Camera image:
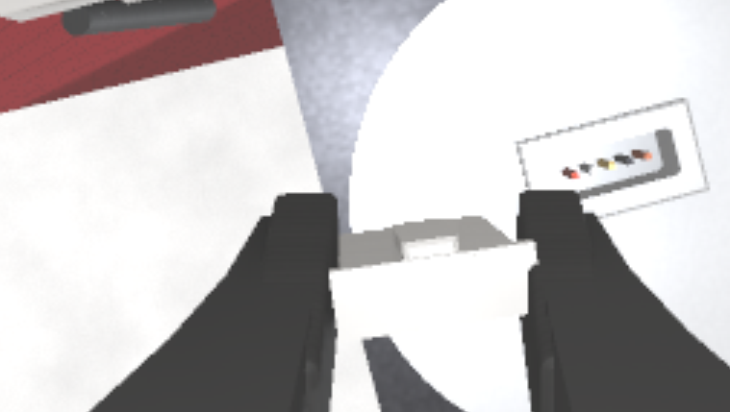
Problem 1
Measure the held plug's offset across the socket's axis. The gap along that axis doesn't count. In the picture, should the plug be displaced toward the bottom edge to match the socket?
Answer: No
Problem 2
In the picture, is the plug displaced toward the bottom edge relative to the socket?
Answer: Yes
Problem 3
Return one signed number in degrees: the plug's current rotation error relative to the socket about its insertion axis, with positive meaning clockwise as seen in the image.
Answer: 6
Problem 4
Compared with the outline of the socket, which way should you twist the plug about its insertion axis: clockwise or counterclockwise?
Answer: Twist it counterclockwise.
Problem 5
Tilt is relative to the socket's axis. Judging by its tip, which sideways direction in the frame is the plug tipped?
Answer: Left
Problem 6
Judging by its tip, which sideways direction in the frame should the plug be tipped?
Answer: Right
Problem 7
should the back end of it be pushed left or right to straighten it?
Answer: left
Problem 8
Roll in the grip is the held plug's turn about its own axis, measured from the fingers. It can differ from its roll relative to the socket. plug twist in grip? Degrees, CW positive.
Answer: -7°
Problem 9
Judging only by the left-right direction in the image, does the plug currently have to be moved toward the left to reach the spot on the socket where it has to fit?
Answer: No
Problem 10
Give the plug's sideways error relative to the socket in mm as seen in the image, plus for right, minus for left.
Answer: -21.6 mm
